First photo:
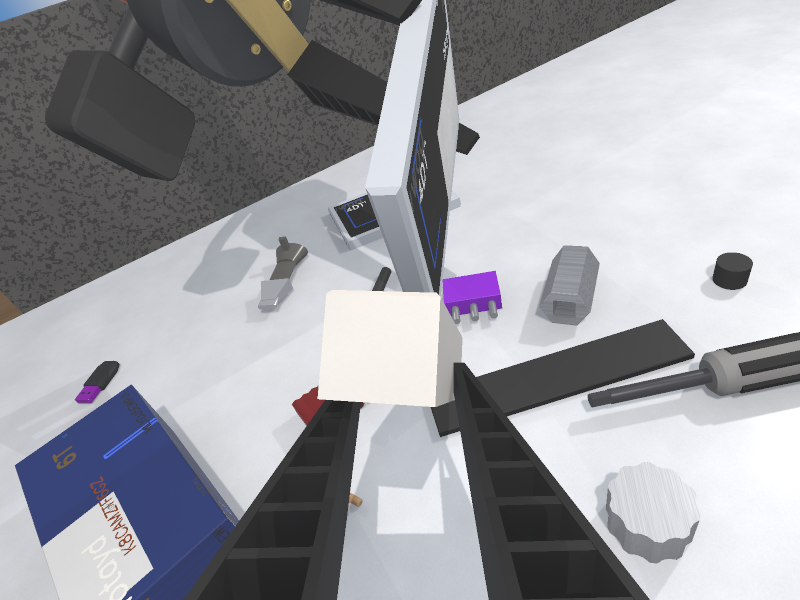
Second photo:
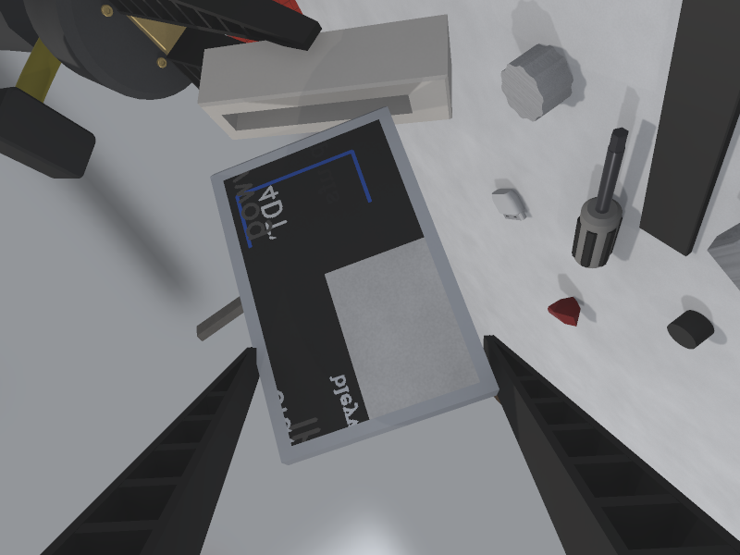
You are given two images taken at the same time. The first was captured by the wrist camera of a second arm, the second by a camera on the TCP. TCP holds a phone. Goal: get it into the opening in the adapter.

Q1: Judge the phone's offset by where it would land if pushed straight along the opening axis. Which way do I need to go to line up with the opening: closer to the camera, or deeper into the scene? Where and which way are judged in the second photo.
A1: Closer to the camera.
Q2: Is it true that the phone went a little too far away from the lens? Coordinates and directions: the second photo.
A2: Yes
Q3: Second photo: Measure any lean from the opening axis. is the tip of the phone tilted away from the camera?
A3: yes
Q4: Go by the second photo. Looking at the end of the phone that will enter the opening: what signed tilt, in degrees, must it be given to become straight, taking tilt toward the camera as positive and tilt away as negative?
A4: 7°
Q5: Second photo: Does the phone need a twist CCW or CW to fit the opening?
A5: It needs a 3° twist CCW.
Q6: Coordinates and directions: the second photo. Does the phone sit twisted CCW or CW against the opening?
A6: It sits twisted 3° CW.
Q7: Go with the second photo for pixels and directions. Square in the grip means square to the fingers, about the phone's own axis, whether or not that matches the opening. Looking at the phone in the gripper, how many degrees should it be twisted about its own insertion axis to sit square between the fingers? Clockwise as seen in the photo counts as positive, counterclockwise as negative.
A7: 9°
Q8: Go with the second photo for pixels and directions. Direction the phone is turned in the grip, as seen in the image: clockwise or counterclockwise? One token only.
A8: counterclockwise
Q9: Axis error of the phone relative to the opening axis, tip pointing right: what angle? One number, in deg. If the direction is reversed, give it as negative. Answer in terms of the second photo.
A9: -19
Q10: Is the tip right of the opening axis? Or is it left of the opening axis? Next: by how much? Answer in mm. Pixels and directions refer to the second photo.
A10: 5 mm left
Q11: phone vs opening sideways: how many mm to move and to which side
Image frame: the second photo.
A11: 5 mm, right
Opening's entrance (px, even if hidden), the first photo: (410, 316)
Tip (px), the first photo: (407, 271)
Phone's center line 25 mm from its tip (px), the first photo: (417, 205)
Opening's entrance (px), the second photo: (315, 114)
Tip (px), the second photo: (300, 145)
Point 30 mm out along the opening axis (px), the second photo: (310, 188)
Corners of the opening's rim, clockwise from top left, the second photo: (221, 114), (408, 94), (412, 113), (236, 130)
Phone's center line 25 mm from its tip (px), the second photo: (318, 203)
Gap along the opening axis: 13 mm
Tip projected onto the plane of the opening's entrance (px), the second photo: (302, 114)
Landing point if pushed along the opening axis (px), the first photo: (405, 313)
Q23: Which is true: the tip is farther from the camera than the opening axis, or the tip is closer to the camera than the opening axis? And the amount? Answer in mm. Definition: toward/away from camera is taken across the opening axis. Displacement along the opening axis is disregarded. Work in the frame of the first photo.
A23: 5 mm closer
